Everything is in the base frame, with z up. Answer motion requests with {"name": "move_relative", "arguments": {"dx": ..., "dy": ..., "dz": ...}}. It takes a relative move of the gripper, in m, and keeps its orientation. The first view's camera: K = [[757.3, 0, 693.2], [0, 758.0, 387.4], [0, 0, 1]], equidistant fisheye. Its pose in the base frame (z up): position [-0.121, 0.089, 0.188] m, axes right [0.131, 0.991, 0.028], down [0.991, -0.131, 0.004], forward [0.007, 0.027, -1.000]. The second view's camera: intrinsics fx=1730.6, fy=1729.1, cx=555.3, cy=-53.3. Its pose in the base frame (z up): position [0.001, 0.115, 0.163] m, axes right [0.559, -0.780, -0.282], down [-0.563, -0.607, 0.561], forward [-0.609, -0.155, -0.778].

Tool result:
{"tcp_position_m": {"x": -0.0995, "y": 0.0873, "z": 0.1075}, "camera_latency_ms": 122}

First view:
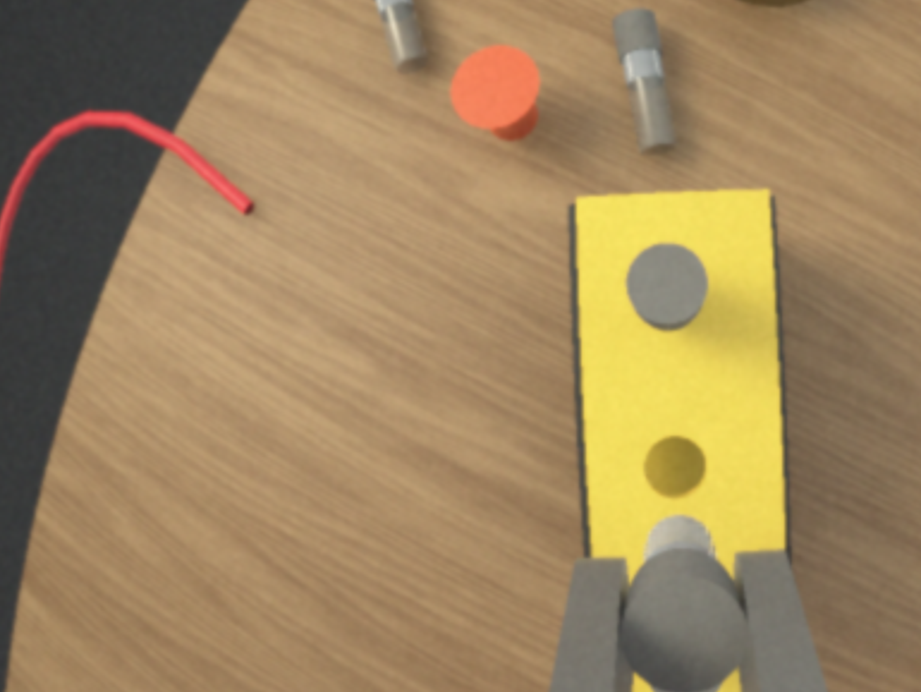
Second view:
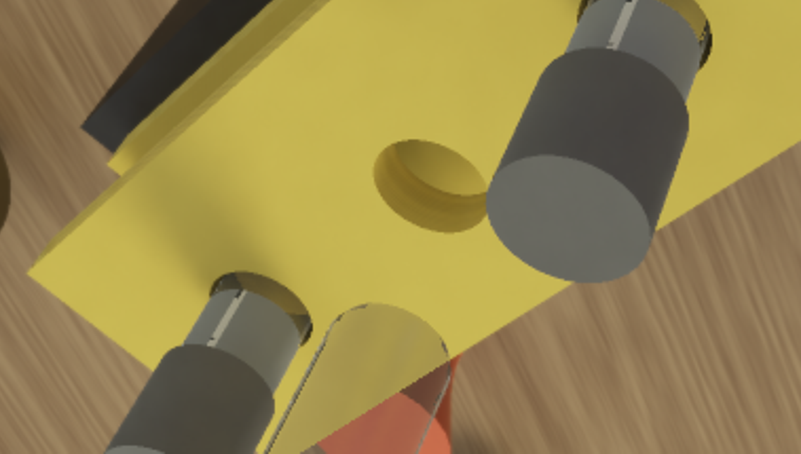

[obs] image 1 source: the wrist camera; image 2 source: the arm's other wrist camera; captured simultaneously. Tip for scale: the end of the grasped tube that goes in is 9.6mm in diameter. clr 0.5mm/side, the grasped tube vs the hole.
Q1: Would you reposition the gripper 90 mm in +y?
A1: {"name": "move_relative", "arguments": {"dx": 0.0000, "dy": 0.0900, "dz": 0.0000}}

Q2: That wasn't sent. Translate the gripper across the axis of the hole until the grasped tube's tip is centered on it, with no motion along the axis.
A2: {"name": "move_relative", "arguments": {"dx": -0.0087, "dy": 0.0007, "dz": 0.0000}}
